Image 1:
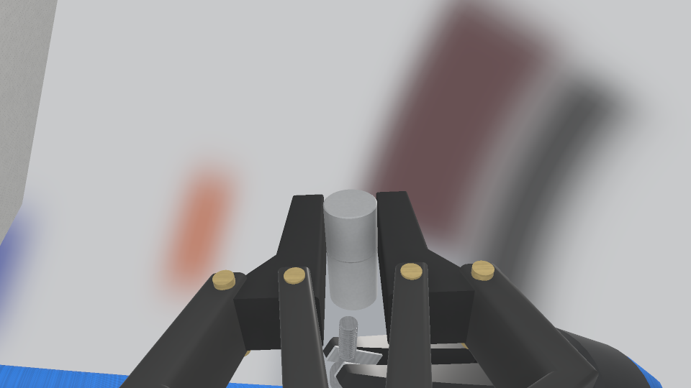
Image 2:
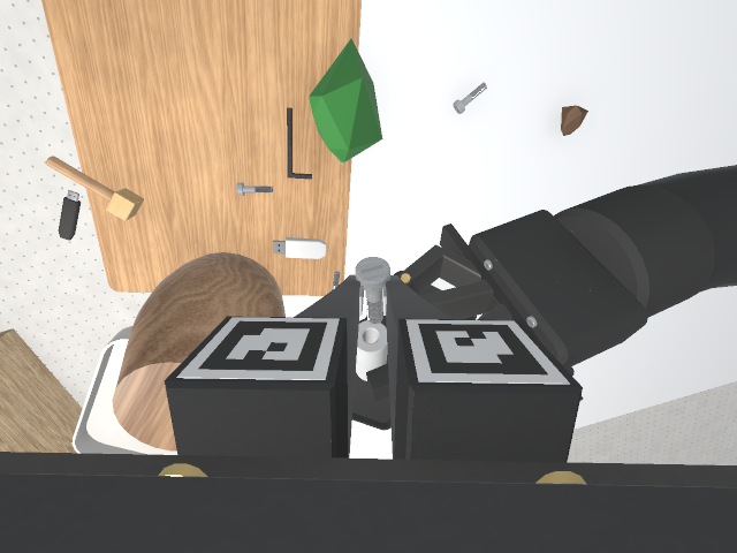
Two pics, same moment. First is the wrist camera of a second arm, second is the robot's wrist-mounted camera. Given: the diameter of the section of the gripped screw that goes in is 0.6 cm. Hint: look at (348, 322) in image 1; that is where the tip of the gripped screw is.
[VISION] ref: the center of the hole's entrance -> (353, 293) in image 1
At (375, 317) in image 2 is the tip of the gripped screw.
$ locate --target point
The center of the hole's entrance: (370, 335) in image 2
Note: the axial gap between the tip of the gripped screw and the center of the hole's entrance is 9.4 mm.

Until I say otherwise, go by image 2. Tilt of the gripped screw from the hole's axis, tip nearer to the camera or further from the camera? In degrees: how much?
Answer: 3° nearer
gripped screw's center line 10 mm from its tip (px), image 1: (347, 344)

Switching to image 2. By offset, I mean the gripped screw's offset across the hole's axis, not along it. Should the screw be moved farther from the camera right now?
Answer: No

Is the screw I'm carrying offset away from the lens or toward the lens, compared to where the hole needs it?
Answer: It's offset away from the lens.
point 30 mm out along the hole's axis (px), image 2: (370, 295)
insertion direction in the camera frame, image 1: [-0.04, -0.85, -0.52]
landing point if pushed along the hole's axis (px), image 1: (347, 300)
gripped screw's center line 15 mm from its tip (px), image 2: (374, 295)
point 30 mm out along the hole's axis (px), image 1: (356, 358)
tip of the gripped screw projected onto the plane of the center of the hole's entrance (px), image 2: (374, 329)
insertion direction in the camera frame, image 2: [0.00, 0.58, 0.82]
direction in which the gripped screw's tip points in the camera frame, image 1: [0.03, -0.84, -0.54]
